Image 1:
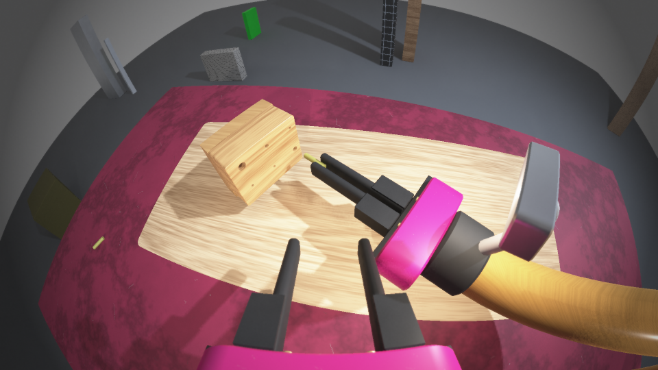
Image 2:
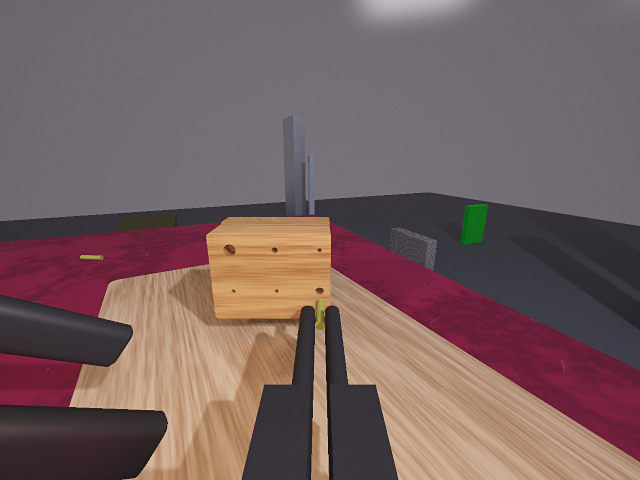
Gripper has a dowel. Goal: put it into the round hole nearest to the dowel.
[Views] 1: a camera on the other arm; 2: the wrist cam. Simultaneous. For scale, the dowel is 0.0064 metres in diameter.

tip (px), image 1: [305, 155]
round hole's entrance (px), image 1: [295, 148]
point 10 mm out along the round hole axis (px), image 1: [300, 152]
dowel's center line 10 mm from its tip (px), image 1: [311, 159]
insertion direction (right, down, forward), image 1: [-0.76, -0.51, 0.41]
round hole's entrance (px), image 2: [319, 291]
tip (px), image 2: [319, 302]
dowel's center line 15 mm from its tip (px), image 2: [319, 313]
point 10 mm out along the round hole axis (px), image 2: [319, 297]
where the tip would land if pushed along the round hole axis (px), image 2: [319, 291]
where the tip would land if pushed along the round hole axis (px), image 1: [295, 148]
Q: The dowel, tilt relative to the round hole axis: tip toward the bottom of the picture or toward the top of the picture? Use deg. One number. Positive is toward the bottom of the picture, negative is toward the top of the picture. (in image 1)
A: 0
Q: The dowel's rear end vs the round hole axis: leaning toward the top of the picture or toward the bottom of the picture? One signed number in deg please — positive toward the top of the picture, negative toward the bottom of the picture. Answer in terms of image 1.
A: 0
